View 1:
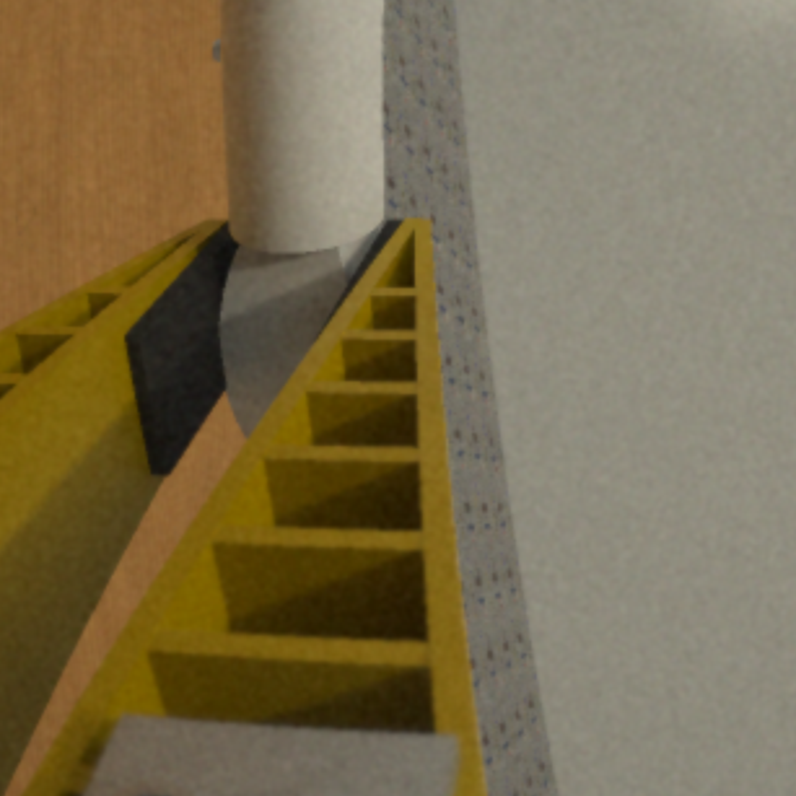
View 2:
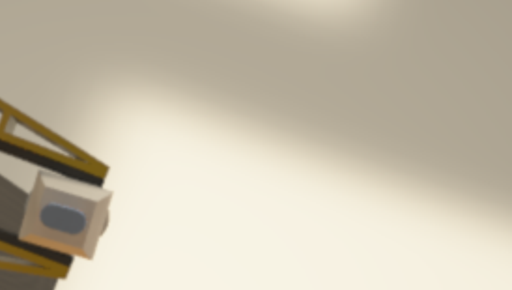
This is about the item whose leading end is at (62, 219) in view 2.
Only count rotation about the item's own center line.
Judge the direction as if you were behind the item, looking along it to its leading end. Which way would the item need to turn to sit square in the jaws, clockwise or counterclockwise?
Counterclockwise
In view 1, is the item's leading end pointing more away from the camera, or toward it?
Away
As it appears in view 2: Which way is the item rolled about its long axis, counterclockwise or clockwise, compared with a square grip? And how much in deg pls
Counterclockwise, 4°
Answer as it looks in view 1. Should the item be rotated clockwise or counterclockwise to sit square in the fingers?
Counterclockwise
